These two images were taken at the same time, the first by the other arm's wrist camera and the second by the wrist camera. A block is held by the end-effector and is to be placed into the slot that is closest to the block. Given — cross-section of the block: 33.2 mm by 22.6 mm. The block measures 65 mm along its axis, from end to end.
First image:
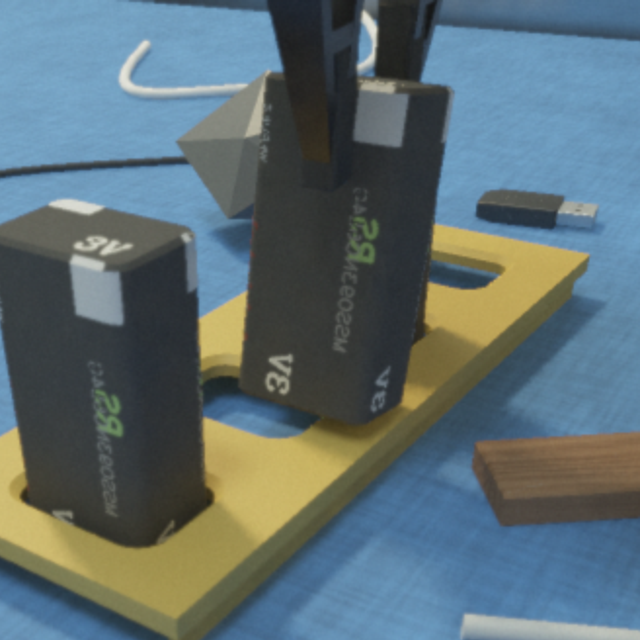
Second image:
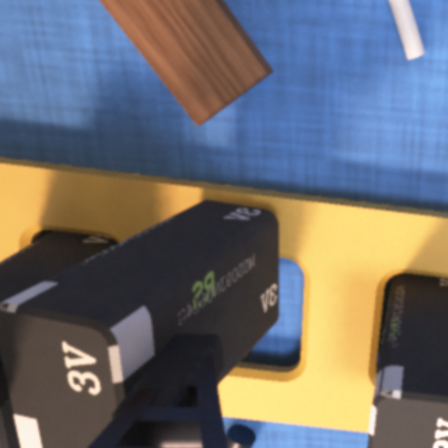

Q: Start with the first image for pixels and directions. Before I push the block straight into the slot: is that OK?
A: Not yet. Swing the block's back end 5.2 deg left and 8.7 deg to the near side, pivoting on its leading end. Shift the block 16 mm left and 7 mm to the far side. Then slide it straight in.

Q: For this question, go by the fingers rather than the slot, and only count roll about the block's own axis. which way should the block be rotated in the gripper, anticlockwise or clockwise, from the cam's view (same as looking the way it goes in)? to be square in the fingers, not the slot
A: anticlockwise

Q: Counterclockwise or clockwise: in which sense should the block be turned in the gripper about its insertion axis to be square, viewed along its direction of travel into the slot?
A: Counterclockwise
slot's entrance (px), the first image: (249, 393)
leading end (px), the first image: (319, 397)
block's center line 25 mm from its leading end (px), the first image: (333, 286)
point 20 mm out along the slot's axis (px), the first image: (248, 312)
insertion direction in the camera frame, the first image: [0.03, 0.79, 0.61]
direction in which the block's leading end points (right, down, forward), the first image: [-0.07, 0.87, 0.49]
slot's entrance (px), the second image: (254, 317)
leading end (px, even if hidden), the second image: (240, 263)
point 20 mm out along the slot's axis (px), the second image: (233, 354)
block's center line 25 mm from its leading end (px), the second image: (189, 302)
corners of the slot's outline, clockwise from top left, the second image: (205, 251), (303, 263), (298, 378), (209, 368)
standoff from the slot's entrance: 2 mm
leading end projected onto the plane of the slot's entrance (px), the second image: (243, 260)
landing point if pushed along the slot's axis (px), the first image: (319, 407)
